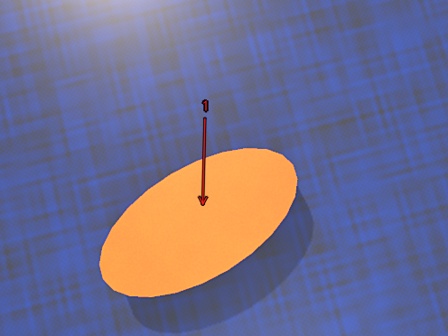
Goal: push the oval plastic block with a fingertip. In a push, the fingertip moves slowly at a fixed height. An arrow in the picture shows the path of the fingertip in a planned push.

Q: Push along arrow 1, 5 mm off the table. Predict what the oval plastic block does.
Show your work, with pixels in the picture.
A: The push goes from (204, 118) to (202, 204).
In the picture, it goes mostly down.
The center of mass is at (201, 221).
The push's line passes through the center of mass.
Pushing down, through the center of mass, slides it with almost no turn.
Answer: It slides along with almost no turn.
